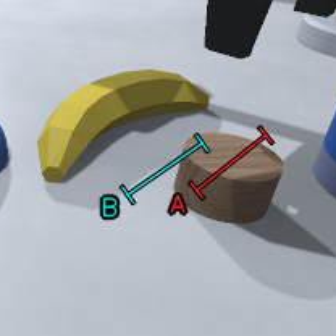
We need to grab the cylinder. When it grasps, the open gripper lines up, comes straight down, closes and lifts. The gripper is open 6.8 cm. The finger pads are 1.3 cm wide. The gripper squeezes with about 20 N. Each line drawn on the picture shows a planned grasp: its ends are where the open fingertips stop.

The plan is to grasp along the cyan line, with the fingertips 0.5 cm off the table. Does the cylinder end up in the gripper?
No
